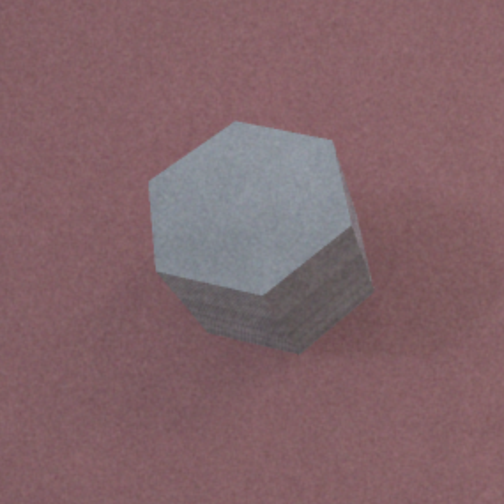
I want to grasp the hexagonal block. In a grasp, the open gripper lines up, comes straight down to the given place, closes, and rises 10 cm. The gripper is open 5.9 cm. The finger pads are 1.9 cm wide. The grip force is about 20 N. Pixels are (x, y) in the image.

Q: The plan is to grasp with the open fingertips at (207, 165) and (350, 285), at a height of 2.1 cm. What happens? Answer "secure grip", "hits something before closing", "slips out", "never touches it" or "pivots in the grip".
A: secure grip
